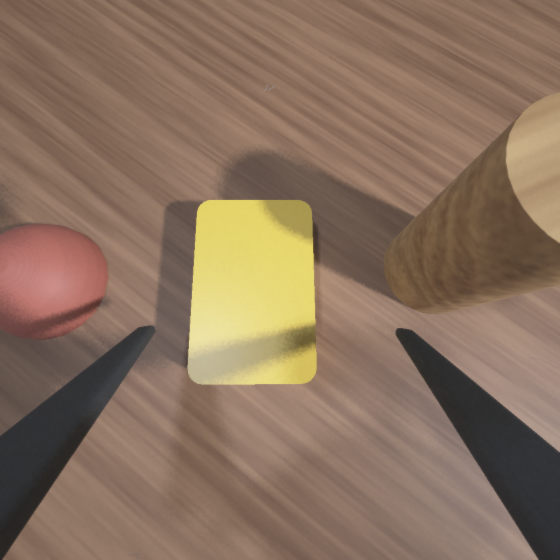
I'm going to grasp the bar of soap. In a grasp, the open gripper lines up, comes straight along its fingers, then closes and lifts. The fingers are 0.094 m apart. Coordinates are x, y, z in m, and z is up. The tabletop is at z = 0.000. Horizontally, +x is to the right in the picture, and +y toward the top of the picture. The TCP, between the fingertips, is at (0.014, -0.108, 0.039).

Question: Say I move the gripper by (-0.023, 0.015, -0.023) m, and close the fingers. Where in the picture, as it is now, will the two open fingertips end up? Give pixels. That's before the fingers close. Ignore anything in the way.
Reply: (128, 300) and (327, 302)

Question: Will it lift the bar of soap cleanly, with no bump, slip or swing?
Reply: Yes.

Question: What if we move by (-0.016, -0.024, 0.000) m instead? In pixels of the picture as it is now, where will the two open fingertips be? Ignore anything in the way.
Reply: (104, 395) and (357, 397)

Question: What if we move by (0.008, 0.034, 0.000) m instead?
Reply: (182, 247) and (407, 250)

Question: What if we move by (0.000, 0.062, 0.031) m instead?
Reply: (137, 137) and (414, 141)
